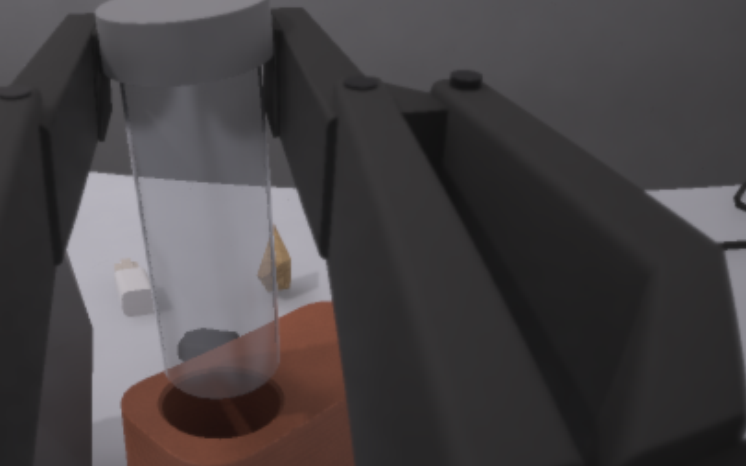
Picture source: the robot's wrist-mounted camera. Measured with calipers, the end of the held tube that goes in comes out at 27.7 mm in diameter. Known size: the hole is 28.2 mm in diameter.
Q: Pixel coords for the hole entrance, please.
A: (221, 400)

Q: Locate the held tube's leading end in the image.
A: (222, 361)

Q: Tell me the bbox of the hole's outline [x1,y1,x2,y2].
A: [161, 368, 280, 436]

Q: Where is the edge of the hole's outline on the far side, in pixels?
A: (220, 368)

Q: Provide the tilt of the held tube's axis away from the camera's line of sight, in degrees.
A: 48°

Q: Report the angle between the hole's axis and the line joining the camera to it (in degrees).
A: 53°

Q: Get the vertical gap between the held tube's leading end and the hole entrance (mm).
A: 8.9 mm

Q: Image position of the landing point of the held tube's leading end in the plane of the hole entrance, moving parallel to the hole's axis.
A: (222, 391)

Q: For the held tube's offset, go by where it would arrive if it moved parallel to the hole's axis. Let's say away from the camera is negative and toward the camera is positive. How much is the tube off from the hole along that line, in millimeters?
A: -3.9 mm

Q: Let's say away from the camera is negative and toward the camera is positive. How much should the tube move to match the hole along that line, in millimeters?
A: +3.9 mm

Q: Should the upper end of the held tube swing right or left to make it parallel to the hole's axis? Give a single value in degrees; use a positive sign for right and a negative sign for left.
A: +3

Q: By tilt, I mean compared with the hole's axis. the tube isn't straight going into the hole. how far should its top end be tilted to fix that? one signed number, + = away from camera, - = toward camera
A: +8°

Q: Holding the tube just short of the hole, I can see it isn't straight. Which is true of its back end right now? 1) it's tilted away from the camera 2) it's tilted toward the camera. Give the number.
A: 2
